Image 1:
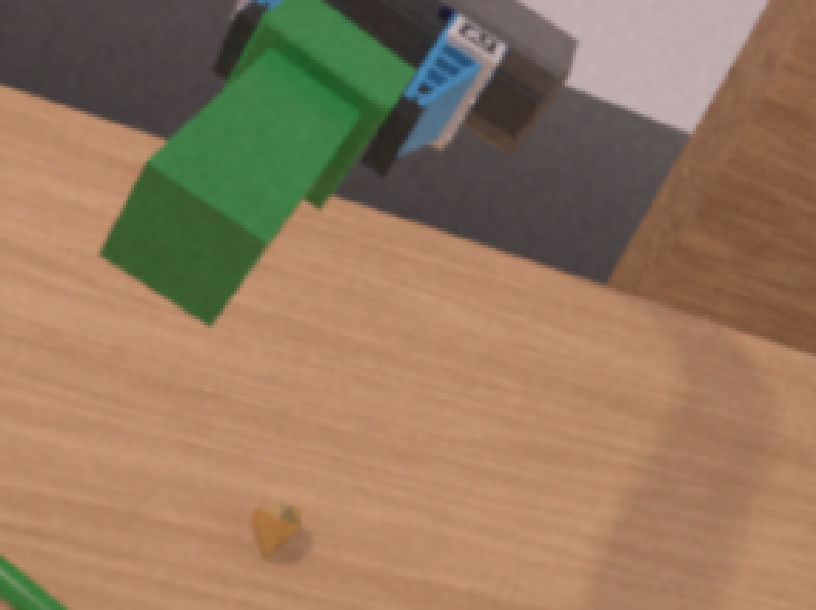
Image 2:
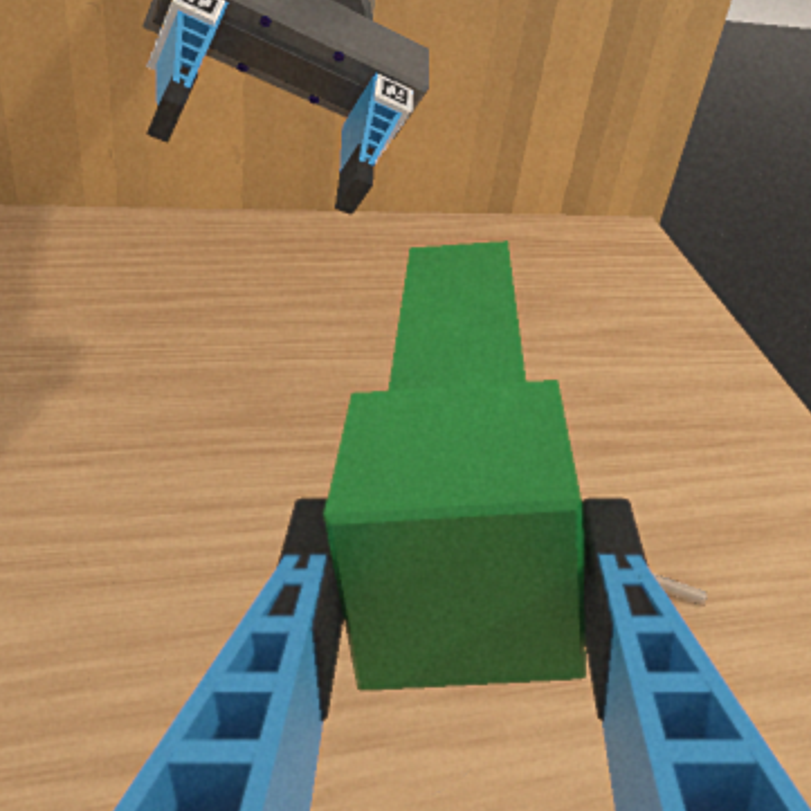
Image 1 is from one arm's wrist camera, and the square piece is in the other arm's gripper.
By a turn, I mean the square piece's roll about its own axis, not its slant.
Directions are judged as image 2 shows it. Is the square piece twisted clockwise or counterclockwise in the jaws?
counterclockwise
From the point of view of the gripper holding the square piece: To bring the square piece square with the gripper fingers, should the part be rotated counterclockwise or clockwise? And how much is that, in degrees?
clockwise, 5°
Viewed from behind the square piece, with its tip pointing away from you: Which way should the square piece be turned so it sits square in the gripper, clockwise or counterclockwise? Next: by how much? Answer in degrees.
clockwise, 5°
